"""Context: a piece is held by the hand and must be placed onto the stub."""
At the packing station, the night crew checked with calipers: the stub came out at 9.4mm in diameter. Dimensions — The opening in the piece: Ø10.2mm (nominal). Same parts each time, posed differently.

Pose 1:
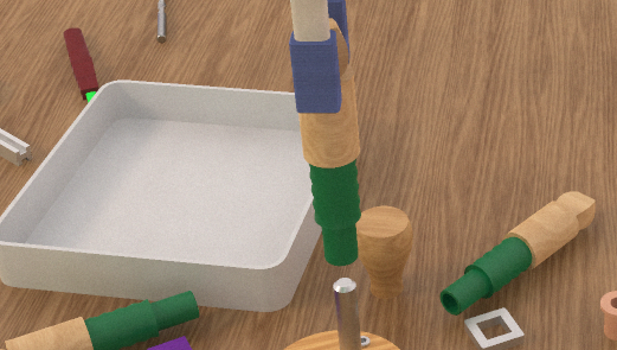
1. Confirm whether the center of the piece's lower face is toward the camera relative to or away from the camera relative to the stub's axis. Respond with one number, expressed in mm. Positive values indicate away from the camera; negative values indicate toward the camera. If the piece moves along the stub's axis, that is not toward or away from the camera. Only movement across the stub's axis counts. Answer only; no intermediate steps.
0.0
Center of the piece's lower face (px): (341,256)
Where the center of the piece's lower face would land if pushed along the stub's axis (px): (344,282)

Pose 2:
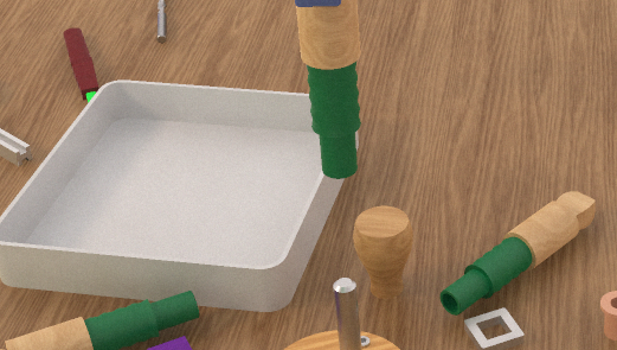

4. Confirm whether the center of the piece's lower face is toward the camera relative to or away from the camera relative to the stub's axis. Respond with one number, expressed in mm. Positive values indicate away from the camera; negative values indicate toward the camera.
0.7
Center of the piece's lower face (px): (339,169)
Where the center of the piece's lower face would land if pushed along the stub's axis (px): (350,280)

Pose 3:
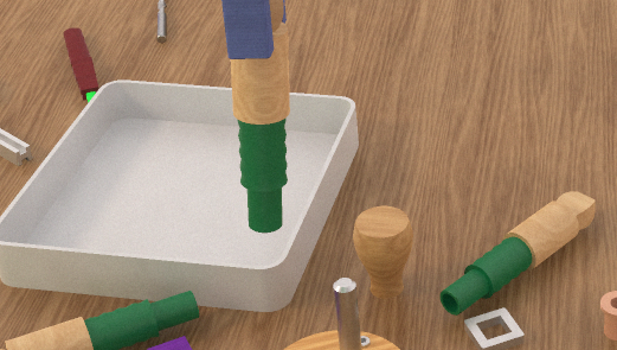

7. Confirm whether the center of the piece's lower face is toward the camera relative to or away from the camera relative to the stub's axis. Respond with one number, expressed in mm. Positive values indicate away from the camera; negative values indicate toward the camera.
12.8
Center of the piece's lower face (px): (265,224)
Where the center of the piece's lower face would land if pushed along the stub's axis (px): (272,271)

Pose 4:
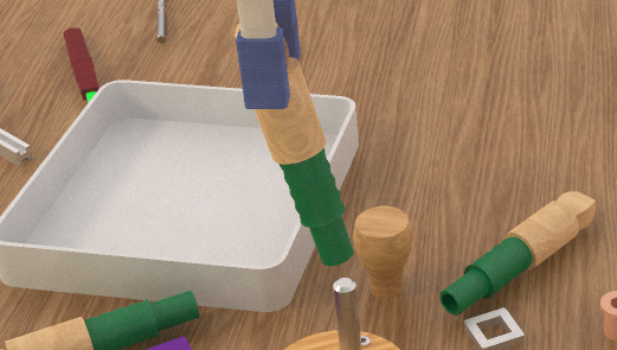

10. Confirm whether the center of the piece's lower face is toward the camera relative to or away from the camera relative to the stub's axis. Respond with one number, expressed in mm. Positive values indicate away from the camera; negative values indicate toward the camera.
0.3
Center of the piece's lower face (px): (337,256)
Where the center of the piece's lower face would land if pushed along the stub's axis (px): (340,282)

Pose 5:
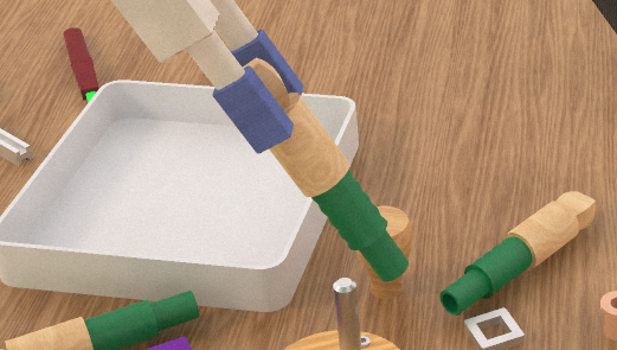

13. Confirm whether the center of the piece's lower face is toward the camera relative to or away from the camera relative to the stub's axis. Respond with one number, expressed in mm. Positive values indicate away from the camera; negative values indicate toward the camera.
-2.7
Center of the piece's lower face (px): (395,270)
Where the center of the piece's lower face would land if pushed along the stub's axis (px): (395,282)

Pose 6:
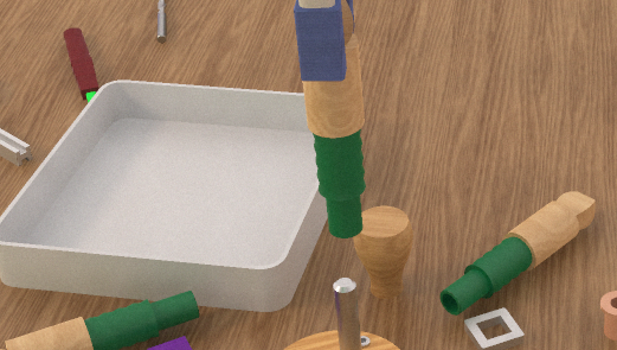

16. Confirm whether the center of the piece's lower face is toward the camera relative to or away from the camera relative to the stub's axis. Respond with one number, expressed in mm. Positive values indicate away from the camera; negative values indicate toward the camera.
3.7
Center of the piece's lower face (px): (345,228)
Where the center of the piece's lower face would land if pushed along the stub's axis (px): (350,276)

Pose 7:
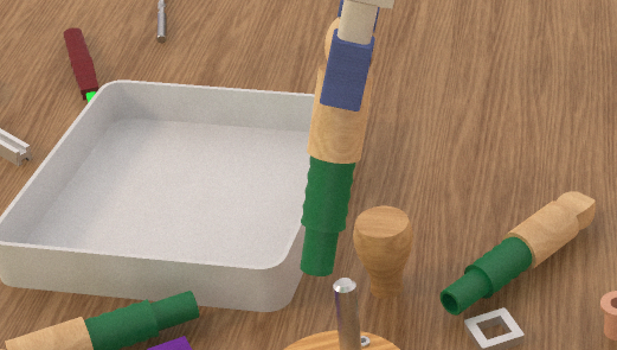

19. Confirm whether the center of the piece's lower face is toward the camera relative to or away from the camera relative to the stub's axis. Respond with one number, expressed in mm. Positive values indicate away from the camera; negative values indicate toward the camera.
6.0
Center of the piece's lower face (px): (316,269)
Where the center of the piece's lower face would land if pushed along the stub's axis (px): (317,276)

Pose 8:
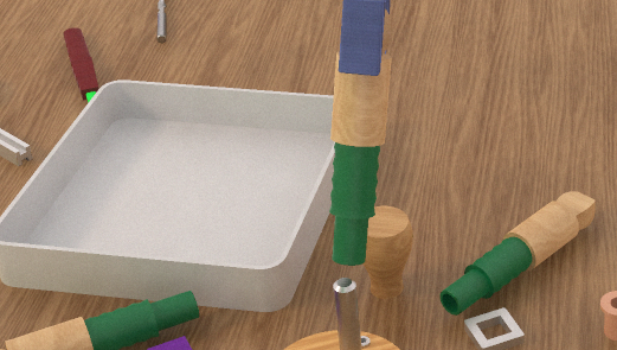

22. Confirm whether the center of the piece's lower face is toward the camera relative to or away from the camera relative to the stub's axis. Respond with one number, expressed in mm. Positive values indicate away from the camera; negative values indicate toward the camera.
4.4
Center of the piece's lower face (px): (348,260)
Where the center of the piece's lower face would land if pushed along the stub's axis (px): (350,274)
